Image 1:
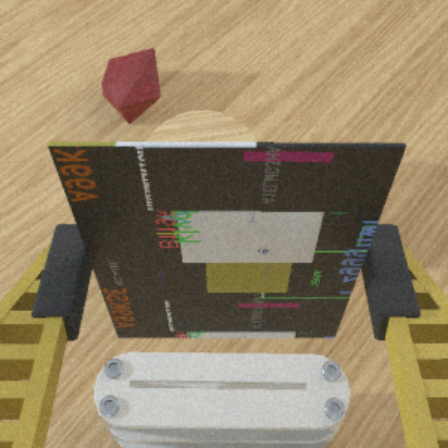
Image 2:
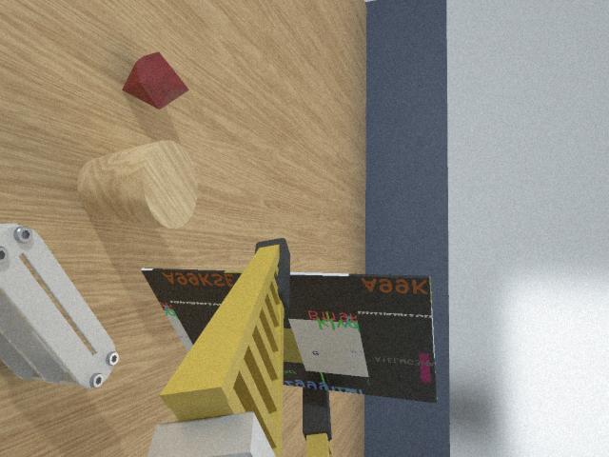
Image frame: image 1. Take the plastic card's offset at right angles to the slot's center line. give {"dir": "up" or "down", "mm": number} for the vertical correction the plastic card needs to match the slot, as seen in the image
{"dir": "up", "mm": 2.0}
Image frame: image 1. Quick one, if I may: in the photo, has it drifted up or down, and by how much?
Down, 2.0 mm
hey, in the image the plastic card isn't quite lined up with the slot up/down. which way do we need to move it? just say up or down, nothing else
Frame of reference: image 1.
up
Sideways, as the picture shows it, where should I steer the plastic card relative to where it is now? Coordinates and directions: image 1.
Further left
